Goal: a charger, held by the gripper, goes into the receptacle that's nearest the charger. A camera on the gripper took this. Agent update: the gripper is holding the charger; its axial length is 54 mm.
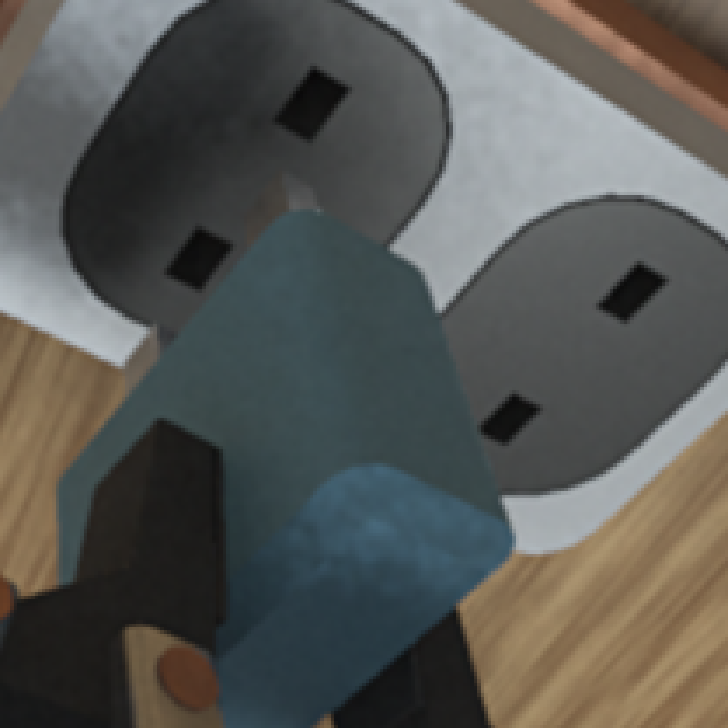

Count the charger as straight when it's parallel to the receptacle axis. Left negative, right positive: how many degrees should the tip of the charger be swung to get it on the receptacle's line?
2°
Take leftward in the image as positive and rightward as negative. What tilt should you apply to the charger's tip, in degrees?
-2°
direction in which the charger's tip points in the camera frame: [-0.08, -0.69, 0.72]
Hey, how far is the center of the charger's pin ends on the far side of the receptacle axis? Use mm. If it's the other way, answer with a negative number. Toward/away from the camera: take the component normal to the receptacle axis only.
3.1
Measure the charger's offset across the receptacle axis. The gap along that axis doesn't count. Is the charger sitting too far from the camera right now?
Yes
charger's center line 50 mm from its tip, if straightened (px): (249, 633)
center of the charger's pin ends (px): (213, 276)
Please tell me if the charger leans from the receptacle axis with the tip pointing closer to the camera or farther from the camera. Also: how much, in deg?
closer, 3°
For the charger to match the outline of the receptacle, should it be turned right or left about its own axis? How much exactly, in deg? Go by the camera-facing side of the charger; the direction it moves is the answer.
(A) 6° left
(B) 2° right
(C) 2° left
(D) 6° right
C
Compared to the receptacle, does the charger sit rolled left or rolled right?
right
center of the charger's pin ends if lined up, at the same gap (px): (262, 244)
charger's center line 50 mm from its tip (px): (272, 650)
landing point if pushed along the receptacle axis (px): (207, 216)
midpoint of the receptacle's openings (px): (253, 185)
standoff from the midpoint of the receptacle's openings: 12.0 mm
